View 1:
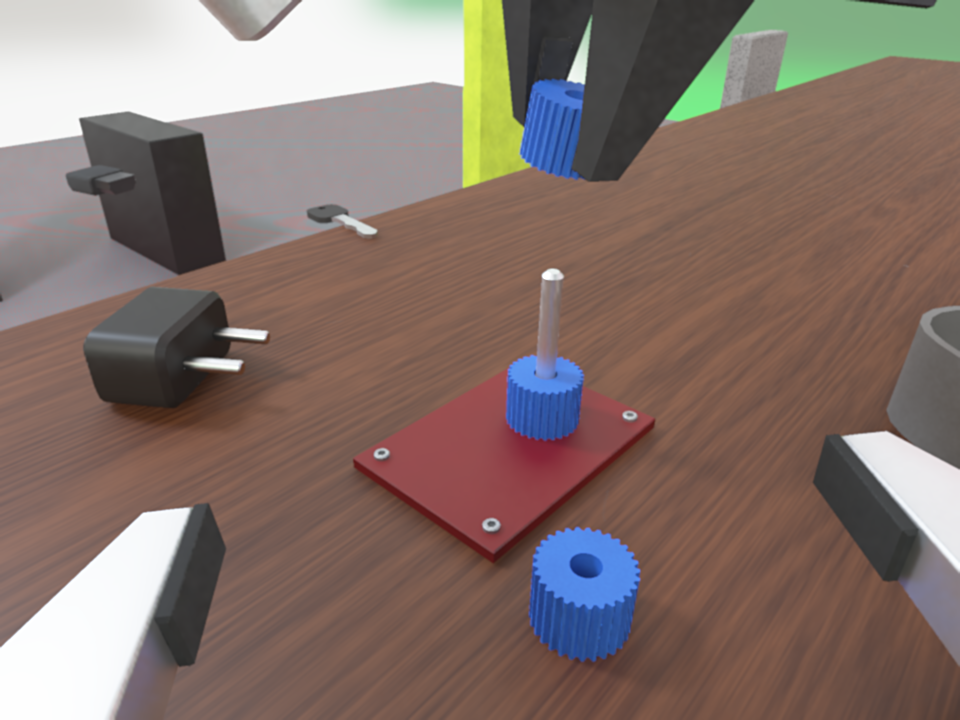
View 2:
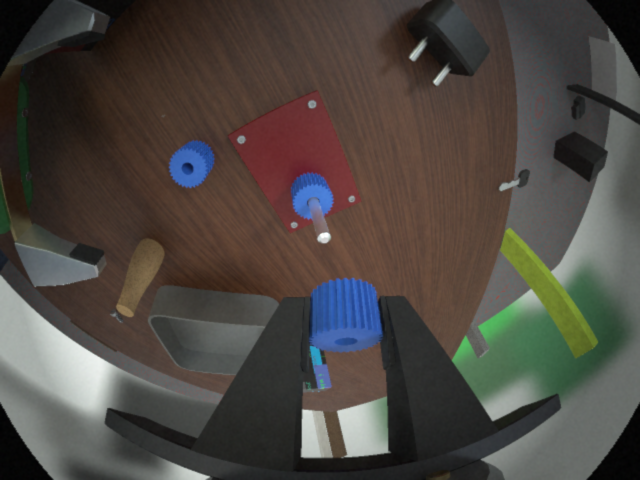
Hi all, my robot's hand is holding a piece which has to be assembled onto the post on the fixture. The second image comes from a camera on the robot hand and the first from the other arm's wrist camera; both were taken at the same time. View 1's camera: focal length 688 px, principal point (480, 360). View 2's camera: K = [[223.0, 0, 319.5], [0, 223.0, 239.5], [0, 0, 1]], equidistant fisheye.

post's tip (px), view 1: (553, 271)
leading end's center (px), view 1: (563, 160)
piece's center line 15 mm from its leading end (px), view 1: (578, 96)
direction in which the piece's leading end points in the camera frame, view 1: [-0.16, 0.77, 0.61]
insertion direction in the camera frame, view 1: [-0.02, 0.86, 0.51]
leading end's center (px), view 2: (343, 297)
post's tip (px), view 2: (324, 240)
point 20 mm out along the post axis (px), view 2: (336, 277)
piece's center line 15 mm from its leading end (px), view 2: (345, 340)
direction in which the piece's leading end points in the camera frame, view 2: [0.01, -0.69, 0.72]
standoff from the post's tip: 28.1 mm
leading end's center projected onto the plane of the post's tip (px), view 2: (326, 241)
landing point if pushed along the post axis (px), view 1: (554, 270)
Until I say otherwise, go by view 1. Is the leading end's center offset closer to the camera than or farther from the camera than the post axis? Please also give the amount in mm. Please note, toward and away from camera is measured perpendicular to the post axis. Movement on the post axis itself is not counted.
farther, 1.1 mm
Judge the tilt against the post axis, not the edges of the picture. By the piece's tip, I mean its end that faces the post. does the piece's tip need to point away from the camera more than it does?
no
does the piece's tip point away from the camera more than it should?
yes
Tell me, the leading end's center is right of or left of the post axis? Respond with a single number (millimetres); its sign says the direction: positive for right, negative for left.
0.4
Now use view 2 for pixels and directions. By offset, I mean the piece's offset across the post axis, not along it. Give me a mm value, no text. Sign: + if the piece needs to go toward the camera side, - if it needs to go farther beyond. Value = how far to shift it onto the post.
1.0
